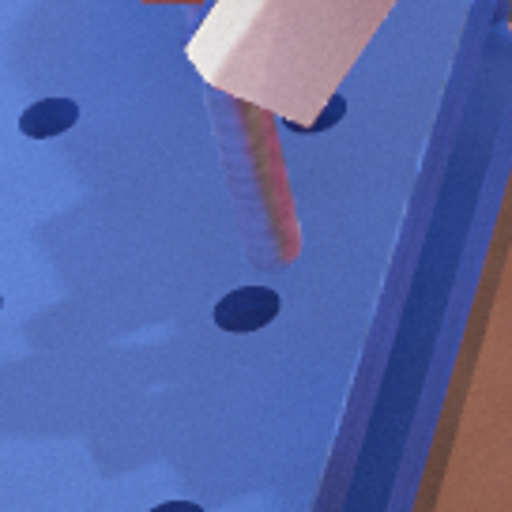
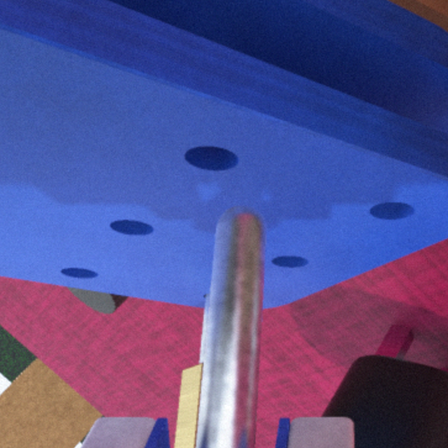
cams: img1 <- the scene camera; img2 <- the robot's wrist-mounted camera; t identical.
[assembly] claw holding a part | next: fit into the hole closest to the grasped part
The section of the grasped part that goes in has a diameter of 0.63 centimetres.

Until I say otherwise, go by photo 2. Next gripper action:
Move the part 4.7 mm left and 4.2 mm away from the camera. Then guide it straight in.
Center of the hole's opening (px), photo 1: [246, 309]
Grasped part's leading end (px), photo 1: [277, 264]
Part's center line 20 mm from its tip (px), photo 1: [241, 112]
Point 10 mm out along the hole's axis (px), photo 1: [228, 238]
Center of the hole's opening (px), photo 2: [211, 158]
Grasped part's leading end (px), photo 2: [243, 207]
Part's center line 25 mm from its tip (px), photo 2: [227, 415]
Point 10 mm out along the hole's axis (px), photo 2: [204, 226]
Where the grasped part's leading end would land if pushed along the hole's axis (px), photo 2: [247, 148]
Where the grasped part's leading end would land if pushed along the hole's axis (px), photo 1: [292, 325]
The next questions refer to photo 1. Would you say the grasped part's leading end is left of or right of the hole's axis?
Right
